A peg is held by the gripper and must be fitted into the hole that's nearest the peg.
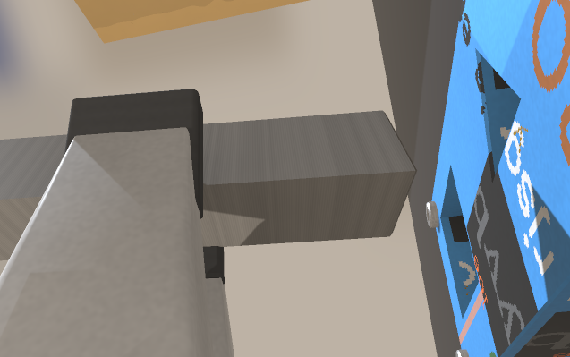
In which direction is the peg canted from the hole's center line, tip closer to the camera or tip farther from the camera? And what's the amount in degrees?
7.7 deg farther

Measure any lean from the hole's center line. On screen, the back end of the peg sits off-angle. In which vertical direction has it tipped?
Up

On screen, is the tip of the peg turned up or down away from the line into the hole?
down

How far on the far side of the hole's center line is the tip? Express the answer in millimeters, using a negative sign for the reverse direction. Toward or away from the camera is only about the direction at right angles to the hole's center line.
-5.1

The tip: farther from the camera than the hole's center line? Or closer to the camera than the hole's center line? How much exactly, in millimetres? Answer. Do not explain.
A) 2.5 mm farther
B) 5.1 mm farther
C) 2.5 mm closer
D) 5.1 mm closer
D
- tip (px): (397, 172)
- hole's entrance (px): (494, 111)
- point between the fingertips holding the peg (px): (158, 154)
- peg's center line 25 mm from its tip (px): (215, 185)
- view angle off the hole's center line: 75.5 deg
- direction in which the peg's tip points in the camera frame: [1.00, -0.07, -0.06]
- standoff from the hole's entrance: 14.3 mm
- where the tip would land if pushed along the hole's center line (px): (510, 156)
